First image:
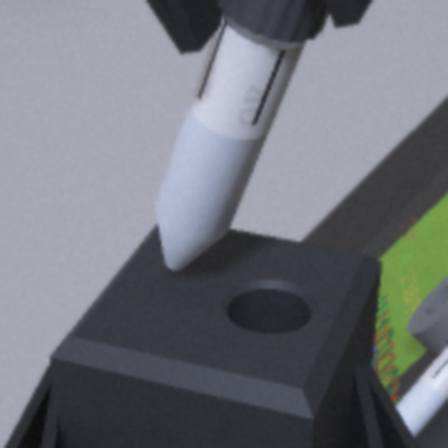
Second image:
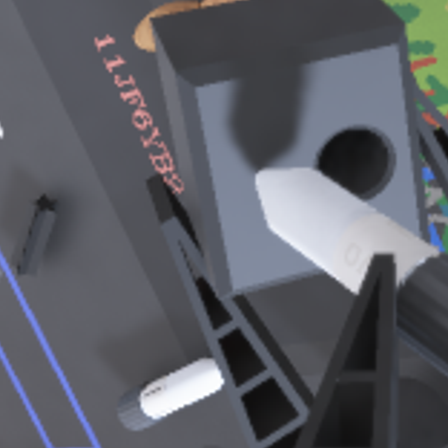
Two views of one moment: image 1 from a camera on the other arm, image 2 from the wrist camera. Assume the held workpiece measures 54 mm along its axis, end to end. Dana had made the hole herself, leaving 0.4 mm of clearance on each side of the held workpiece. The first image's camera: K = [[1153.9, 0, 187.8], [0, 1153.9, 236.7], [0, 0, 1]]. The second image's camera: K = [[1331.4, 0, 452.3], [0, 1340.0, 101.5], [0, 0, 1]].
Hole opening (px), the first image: (269, 305)
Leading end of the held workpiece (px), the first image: (174, 263)
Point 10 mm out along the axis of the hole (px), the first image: (272, 241)
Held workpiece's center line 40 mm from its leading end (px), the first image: (264, 23)
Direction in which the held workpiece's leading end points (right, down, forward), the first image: [-0.27, 0.72, 0.64]
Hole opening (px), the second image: (355, 164)
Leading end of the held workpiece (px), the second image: (262, 177)
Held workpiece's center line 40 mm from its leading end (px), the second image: (425, 293)
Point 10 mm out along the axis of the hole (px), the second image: (373, 190)
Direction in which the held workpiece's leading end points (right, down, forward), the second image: [-0.62, -0.33, 0.71]
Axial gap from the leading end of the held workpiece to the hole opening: 2.0 mm
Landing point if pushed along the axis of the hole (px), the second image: (259, 172)
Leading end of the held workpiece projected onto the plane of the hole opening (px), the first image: (174, 275)
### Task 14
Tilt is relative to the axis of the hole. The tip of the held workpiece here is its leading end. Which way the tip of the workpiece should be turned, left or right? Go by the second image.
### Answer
It should be turned to the right.
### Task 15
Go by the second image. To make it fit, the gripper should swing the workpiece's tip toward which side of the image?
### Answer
Right
